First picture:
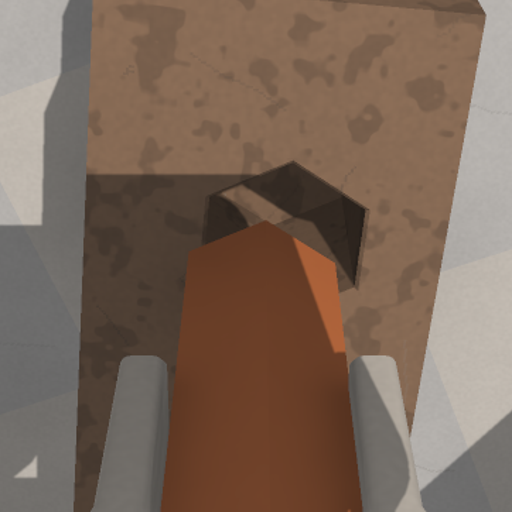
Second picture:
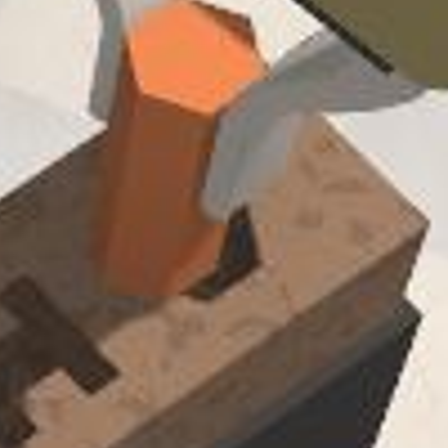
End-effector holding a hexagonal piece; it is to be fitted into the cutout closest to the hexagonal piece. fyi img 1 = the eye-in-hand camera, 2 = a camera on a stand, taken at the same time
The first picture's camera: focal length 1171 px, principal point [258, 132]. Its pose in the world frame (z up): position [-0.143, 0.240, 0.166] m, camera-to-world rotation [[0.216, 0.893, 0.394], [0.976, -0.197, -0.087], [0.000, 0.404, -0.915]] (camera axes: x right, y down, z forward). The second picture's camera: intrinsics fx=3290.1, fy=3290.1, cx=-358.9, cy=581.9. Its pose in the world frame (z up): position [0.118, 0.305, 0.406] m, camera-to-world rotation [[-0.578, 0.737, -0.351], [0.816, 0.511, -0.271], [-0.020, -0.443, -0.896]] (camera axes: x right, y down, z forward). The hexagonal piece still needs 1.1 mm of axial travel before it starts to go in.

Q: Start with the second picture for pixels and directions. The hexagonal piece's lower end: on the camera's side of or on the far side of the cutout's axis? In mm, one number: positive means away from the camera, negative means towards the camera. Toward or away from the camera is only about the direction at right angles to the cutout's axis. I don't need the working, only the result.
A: -2.7
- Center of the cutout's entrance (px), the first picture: [283, 244]
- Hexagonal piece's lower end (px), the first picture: [258, 293]
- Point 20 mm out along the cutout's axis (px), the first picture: [288, 368]
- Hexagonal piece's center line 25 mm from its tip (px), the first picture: [258, 466]
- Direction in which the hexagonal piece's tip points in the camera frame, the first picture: [0.00, -0.40, 0.91]
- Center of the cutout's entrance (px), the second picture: [192, 241]
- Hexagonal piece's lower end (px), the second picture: [152, 247]
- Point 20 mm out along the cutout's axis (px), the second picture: [215, 148]
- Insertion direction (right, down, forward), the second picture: [0.02, 0.44, 0.90]
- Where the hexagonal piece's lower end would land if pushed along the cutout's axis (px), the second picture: [150, 252]
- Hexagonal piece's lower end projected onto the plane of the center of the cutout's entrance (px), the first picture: [258, 287]
